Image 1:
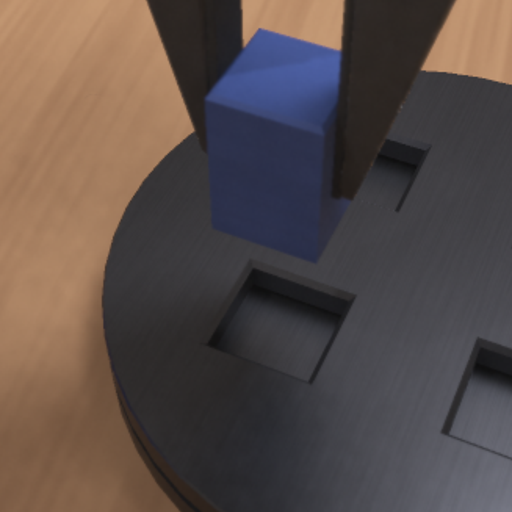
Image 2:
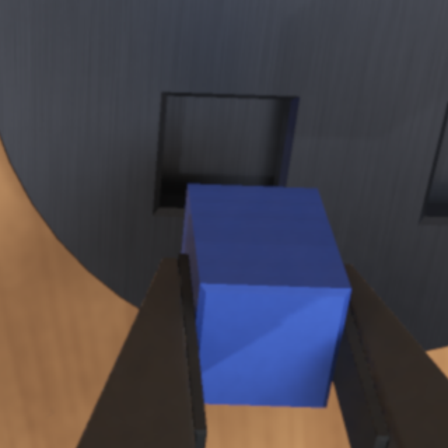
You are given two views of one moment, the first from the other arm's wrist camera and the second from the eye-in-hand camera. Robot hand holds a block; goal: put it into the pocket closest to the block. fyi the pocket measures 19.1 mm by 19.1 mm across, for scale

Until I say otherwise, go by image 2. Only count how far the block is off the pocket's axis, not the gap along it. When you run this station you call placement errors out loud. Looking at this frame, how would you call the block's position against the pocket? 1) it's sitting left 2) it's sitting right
2

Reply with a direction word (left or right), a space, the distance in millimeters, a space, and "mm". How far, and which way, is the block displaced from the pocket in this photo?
right 1 mm
